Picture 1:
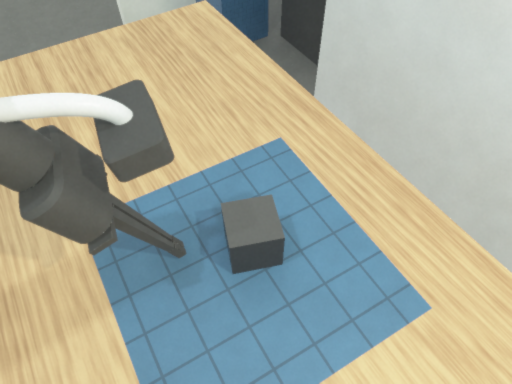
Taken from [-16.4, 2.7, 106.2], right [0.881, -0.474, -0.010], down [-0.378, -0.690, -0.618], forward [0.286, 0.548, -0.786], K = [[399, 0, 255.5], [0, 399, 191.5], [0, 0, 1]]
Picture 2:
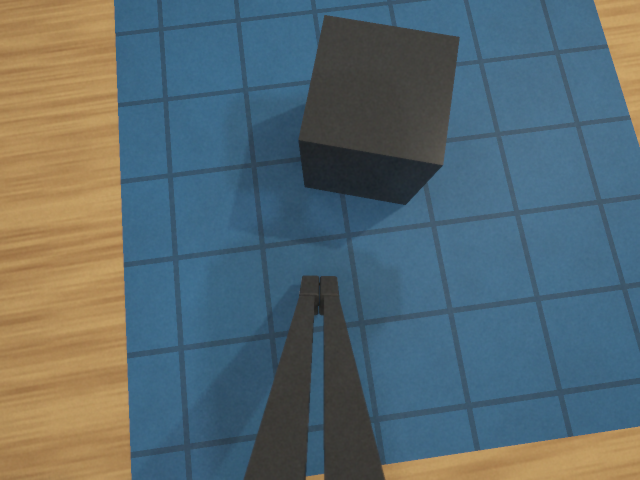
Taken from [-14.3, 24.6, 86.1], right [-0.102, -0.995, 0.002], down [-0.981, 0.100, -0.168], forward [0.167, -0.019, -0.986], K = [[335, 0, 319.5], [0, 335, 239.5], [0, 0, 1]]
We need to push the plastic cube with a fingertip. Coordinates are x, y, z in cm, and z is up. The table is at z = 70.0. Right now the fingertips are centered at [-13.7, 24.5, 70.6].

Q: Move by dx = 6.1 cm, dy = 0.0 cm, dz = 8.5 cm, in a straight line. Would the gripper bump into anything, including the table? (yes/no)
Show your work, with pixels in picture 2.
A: Path of the gripper's tip: [319, 285] to [294, 17]
Height above the table: 0.6 cm to 9.1 cm
Nothing is in the way.
Answer: no

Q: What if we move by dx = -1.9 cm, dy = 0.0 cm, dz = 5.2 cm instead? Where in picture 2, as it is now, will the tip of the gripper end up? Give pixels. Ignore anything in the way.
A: [326, 343]

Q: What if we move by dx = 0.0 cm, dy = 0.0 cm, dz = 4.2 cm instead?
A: [319, 280]

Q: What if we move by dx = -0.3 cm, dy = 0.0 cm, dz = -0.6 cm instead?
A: [320, 291]
